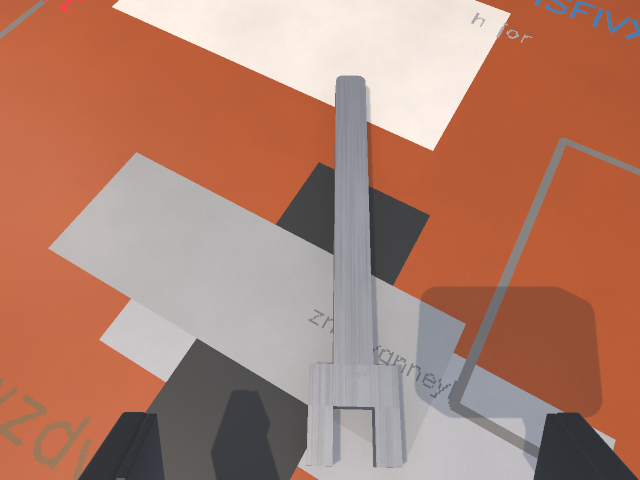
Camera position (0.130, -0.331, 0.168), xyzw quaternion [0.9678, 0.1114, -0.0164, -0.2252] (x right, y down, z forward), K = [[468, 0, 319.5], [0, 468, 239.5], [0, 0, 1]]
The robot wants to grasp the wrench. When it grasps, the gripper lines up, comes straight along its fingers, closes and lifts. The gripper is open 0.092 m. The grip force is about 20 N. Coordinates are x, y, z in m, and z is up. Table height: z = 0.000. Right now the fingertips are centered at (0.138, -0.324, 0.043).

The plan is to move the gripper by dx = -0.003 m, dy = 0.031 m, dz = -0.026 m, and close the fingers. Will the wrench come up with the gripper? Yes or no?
No

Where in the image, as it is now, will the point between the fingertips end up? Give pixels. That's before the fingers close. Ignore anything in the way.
(355, 347)

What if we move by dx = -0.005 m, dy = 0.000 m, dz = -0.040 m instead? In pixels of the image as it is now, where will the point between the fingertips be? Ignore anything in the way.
(326, 451)

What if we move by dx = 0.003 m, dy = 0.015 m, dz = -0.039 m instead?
(361, 408)
